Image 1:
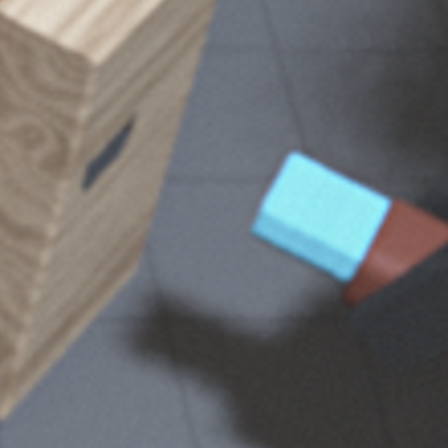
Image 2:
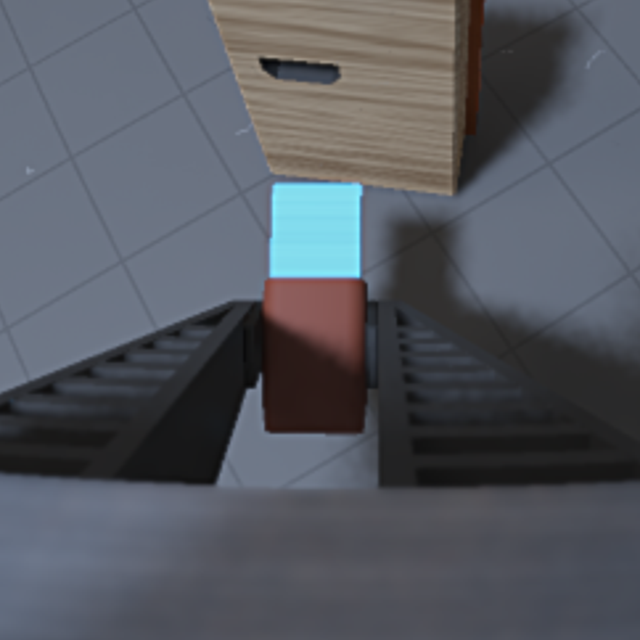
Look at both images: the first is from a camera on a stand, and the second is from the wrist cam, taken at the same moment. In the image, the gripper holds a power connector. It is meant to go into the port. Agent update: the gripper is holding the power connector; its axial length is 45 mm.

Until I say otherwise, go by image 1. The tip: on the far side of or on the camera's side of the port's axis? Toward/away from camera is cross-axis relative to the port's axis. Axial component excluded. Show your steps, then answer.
Image 1: tip at (268, 198), port at (107, 156)
Image 2: tip at (318, 190), port at (300, 71)
Let g be the gap along the axis, d the offset away from image 1's camera, and s the offset downward in image 1
s ≈ -6.2 mm
In image 1 it looks 26.0 mm out along the axis: 0.97 g + 0.25 d = 26.0
In image 2 it looks 8.1 mm across the axis (right is positive): 0.87 d - 0.49 s = 8.1
Solving: g = 25.3 mm, d = 5.8 mm
=> far side

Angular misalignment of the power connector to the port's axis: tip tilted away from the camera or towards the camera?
towards

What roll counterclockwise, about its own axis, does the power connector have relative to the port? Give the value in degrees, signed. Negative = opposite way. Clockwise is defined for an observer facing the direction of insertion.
-4
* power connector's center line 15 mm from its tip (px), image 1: (351, 240)
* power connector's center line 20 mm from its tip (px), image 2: (316, 295)
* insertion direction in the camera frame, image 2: [0.16, -0.91, 0.39]
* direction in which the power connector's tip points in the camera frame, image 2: [0.00, -0.96, 0.28]
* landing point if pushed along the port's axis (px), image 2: (342, 74)
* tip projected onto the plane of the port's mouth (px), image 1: (133, 126)
